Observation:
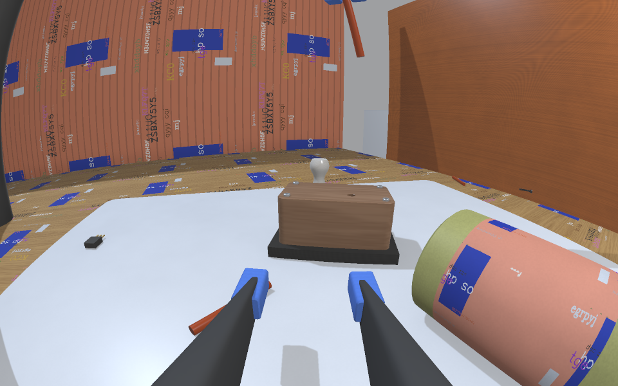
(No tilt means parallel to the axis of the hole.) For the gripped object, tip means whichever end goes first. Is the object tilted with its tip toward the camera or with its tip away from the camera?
It's tilted 6° with its tip away from the camera.
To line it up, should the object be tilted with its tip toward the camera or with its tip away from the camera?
Tilt it 6° with its tip toward the camera.
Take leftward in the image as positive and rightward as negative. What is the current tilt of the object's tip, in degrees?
-12°
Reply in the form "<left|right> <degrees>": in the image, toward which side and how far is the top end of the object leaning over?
left 12
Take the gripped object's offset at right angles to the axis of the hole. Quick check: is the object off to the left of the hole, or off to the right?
It's off to the right.
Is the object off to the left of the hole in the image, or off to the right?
It's off to the right.
